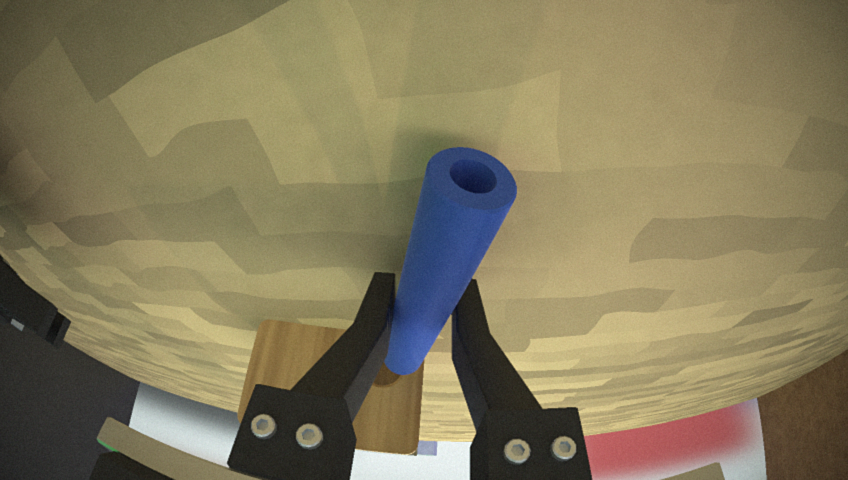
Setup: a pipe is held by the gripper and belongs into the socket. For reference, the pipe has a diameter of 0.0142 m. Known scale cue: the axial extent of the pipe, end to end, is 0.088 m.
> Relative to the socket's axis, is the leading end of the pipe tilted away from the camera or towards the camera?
away

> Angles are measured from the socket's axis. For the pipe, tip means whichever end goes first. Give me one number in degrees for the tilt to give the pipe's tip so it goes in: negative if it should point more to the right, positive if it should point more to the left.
-8°

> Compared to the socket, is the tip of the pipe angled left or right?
Left.

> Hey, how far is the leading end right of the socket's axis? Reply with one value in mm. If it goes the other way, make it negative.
8

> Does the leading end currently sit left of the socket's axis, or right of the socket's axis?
right

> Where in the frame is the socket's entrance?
(383, 366)

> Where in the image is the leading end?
(402, 356)

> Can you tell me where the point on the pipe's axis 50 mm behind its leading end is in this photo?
(428, 293)

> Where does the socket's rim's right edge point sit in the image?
(402, 363)

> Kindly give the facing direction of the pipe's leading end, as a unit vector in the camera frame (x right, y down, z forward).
[-0.17, 0.58, 0.79]

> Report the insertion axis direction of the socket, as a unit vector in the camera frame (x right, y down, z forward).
[-0.03, 0.59, 0.81]

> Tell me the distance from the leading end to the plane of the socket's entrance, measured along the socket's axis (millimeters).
8 mm

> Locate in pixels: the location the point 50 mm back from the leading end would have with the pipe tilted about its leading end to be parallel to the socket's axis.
(398, 291)

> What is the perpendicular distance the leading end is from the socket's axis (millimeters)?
8 mm
